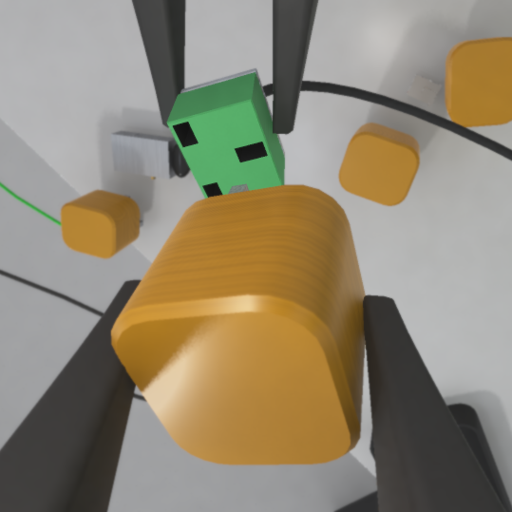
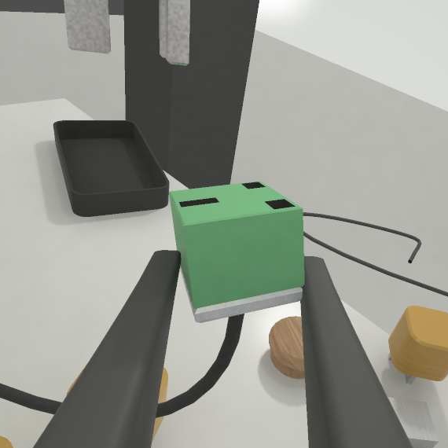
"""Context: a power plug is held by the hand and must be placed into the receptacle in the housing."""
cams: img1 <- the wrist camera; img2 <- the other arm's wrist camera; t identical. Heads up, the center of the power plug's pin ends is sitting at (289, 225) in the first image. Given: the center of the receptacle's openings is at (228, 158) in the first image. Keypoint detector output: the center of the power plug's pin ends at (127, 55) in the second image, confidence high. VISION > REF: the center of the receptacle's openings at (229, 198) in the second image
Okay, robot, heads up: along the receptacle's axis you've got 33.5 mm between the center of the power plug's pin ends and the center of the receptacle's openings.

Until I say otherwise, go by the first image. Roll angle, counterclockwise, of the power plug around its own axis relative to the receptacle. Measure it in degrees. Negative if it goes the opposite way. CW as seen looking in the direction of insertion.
-1
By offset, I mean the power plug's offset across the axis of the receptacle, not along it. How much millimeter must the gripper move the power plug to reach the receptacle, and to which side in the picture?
19 mm to the left
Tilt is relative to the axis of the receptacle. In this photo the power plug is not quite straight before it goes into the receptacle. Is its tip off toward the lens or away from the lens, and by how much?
Away from the lens, 4°
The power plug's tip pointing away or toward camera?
away
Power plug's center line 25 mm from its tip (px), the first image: (272, 286)
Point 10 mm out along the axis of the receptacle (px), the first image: (225, 175)
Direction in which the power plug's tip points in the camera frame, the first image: [0.14, -0.61, 0.78]
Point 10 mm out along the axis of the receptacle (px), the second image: (225, 158)
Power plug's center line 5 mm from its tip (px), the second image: (127, 30)
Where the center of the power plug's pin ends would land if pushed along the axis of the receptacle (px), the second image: (150, 202)
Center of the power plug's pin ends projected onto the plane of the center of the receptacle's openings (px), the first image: (290, 159)
